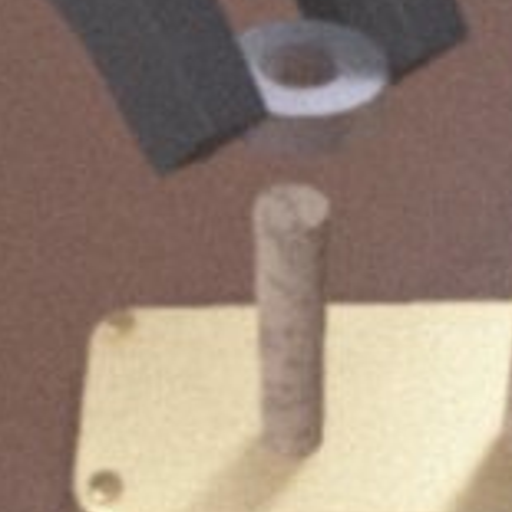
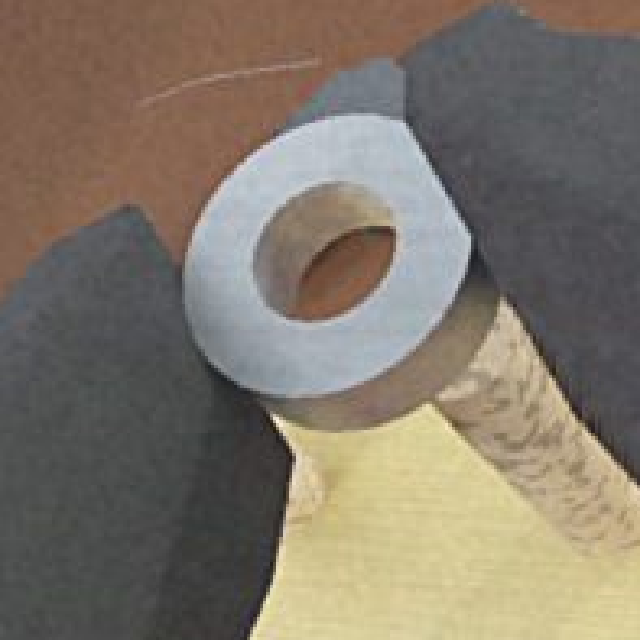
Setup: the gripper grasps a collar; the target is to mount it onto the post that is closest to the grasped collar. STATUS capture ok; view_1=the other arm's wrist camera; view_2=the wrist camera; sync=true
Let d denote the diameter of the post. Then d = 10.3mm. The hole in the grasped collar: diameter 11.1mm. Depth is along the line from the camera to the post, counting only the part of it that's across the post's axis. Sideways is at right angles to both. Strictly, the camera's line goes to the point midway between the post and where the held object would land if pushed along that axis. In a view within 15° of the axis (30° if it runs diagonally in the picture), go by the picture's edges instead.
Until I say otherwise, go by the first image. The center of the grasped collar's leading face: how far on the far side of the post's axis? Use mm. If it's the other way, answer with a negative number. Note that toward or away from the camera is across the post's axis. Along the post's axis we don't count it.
2.6
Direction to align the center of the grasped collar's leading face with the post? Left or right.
Left
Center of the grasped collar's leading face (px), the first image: (300, 108)
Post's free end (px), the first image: (291, 207)
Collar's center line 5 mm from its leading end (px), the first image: (301, 77)
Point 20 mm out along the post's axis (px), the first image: (290, 89)
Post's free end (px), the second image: (454, 339)
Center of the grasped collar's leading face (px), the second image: (362, 293)
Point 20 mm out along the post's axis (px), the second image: (361, 234)
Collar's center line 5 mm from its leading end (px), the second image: (335, 263)
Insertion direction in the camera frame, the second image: [0.35, 0.42, 0.83]
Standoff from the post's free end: 15.2 mm
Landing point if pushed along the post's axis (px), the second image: (433, 367)
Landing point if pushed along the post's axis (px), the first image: (300, 195)
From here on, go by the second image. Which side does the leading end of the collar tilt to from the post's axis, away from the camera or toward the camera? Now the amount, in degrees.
Toward, 2 deg
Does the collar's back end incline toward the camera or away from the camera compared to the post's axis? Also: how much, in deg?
Away, 2 deg
